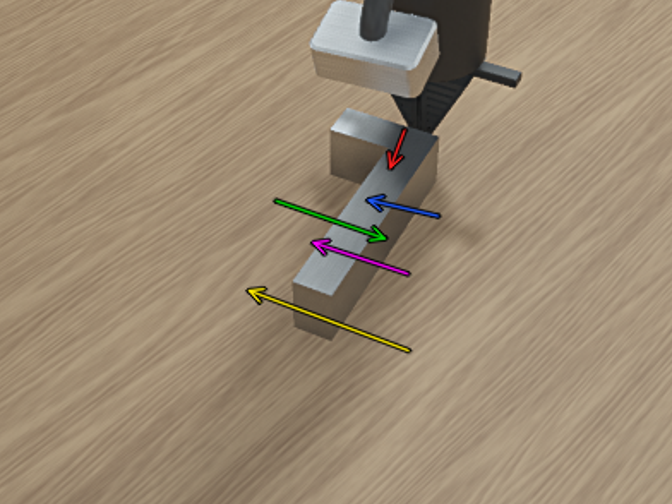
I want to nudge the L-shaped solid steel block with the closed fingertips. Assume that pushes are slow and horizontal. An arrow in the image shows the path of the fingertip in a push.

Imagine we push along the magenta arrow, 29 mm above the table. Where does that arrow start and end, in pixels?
From (408, 273) to (313, 242)

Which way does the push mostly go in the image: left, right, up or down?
left

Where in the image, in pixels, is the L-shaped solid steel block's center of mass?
(369, 210)

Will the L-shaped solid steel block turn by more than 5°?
Yes.
